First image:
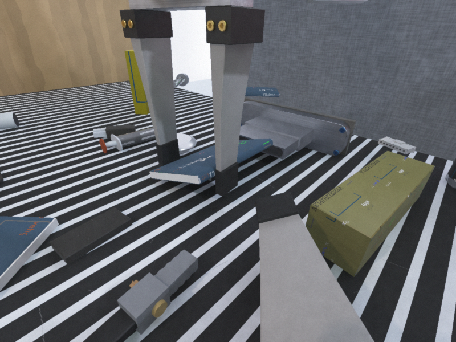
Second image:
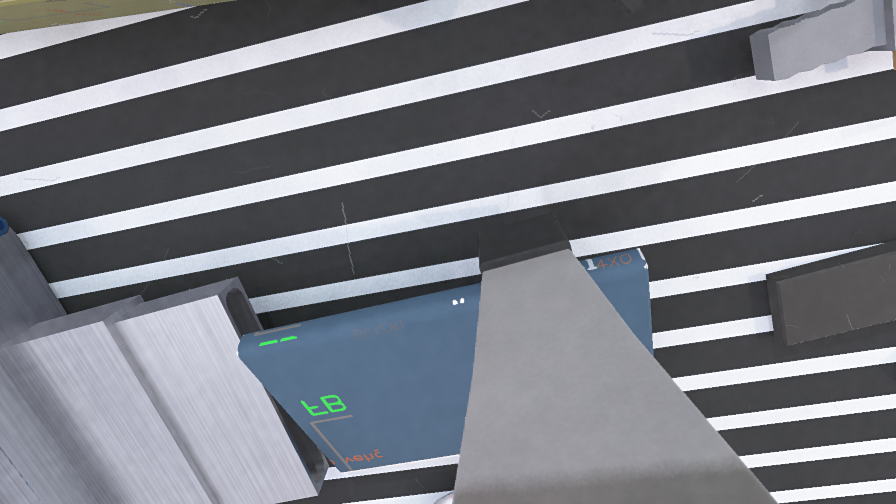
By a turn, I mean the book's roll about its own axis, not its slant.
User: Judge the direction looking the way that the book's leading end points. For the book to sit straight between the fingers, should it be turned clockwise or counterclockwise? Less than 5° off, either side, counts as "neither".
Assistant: clockwise
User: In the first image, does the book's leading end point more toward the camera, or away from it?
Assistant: away
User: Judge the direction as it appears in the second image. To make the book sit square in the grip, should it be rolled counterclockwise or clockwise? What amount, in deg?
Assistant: clockwise, 19°
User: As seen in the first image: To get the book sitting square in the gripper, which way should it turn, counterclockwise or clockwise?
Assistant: clockwise
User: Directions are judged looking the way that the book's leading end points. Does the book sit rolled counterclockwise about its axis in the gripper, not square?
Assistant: yes
